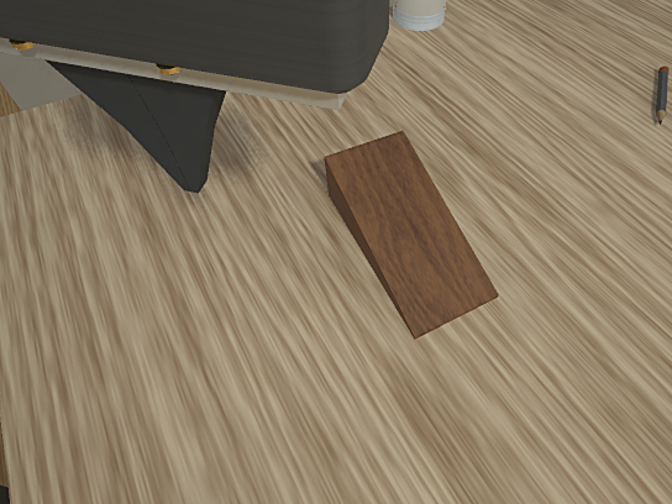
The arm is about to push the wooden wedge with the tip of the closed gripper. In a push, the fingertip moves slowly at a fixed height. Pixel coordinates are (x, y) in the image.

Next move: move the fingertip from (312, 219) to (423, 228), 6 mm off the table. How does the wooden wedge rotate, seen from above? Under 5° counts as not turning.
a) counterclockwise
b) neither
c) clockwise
a
